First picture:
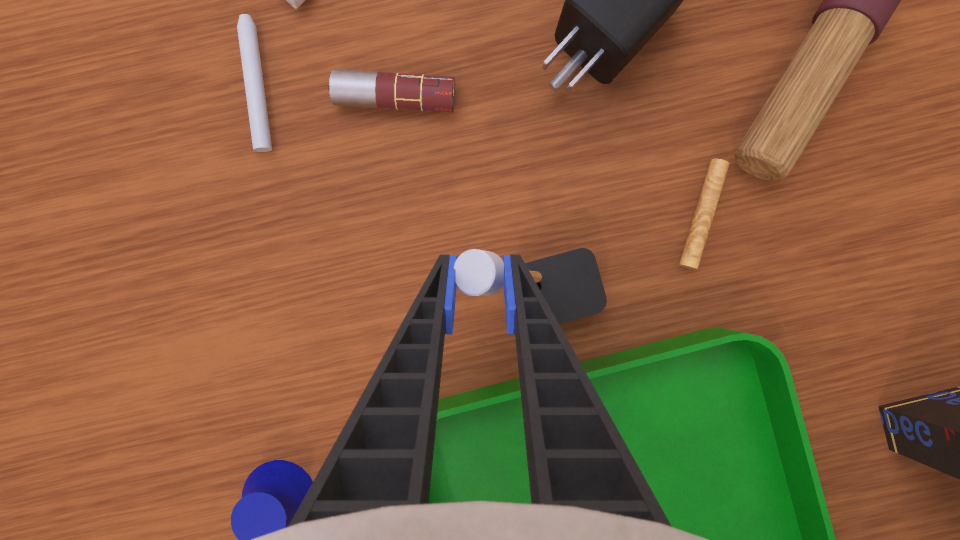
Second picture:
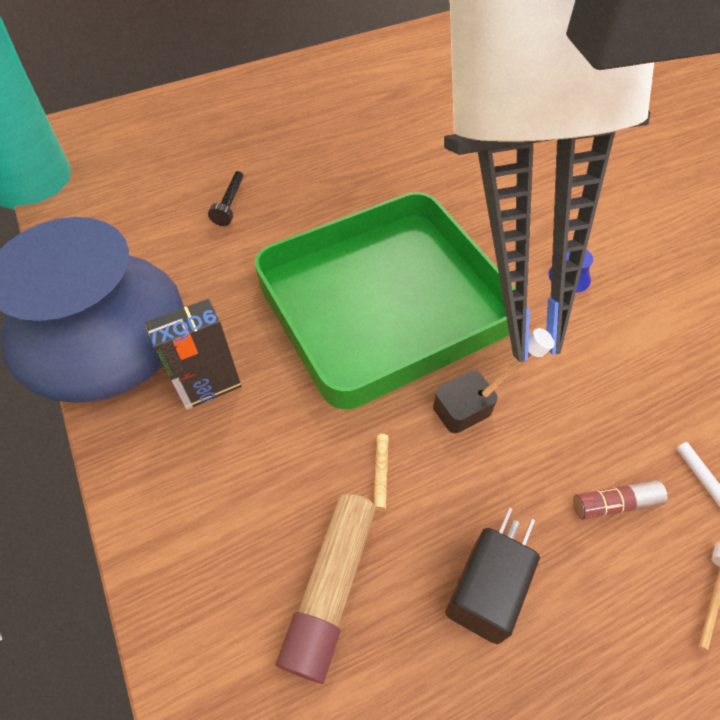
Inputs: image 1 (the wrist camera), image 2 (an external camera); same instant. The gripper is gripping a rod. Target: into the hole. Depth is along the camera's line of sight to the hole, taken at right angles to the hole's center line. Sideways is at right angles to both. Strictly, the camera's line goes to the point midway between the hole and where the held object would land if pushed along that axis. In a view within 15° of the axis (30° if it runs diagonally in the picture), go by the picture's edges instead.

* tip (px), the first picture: (536, 276)
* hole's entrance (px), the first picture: (535, 286)
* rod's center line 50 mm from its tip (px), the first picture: (484, 273)
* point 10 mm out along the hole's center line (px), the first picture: (538, 287)
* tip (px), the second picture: (485, 393)
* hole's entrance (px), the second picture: (481, 392)
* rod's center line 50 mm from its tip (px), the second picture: (535, 346)
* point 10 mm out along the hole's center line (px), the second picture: (484, 384)
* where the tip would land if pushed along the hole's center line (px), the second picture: (483, 397)
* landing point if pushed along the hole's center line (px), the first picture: (535, 276)

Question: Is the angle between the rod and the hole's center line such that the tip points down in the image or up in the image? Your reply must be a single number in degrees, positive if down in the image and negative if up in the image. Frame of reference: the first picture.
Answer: +1

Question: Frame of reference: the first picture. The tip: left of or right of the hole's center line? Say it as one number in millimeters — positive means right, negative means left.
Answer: 0

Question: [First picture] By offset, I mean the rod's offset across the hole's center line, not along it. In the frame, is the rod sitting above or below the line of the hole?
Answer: Above
